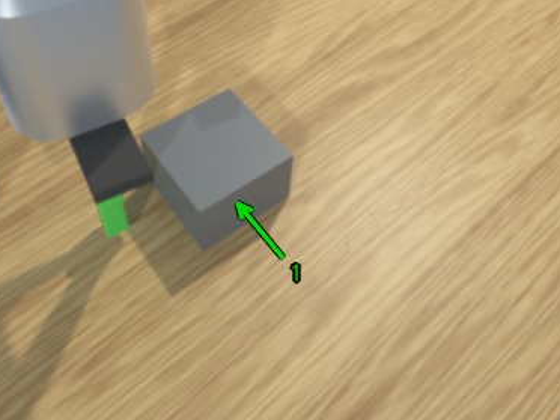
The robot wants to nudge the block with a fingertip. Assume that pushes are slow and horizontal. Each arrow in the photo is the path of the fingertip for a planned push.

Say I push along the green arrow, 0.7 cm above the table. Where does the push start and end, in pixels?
From (281, 256) to (238, 204)

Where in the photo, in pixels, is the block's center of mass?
(216, 167)

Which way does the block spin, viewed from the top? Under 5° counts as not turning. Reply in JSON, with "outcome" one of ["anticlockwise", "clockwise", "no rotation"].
{"outcome": "no rotation"}
